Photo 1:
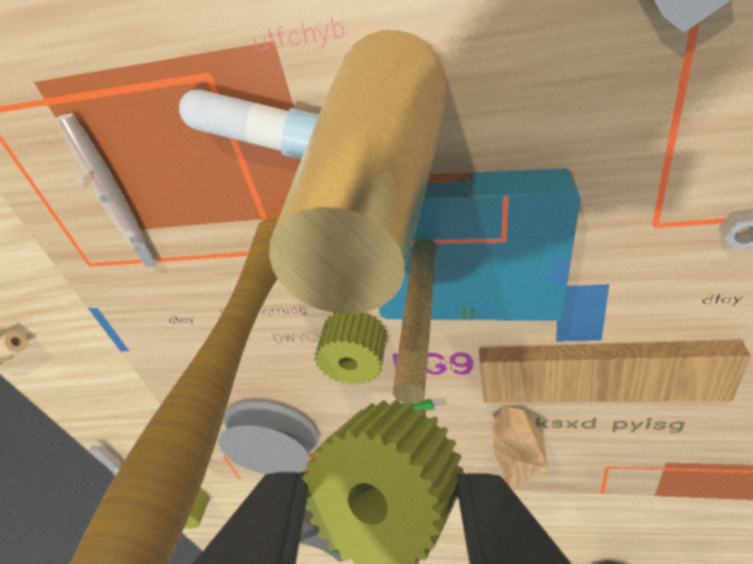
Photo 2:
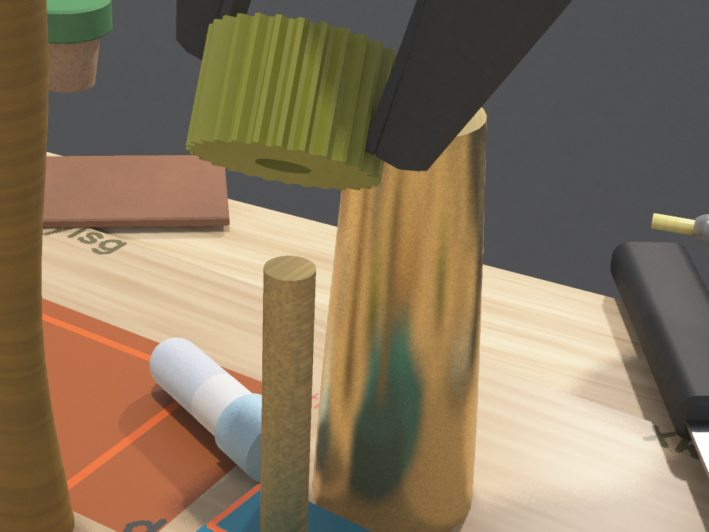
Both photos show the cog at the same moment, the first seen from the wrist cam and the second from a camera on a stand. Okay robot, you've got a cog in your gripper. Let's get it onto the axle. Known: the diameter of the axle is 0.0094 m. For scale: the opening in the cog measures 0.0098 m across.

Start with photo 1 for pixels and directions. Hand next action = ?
Swing the cog's tail end 17° to the right and 32° further from the camera, pivoting on its leading end. Shift the cog 1.9 mm nearer to the camera. Then guide it straight on.
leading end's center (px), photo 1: (400,461)
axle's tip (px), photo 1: (408,394)
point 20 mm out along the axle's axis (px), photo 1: (401,456)
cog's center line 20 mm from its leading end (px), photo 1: (369,501)
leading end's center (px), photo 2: (283,166)
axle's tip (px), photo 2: (289,268)
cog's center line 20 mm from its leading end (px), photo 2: (303,53)
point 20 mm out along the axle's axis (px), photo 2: (292,165)
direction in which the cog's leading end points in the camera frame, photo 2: [-0.17, 0.98, -0.12]
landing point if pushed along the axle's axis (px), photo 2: (281,270)
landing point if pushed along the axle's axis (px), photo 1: (407,397)
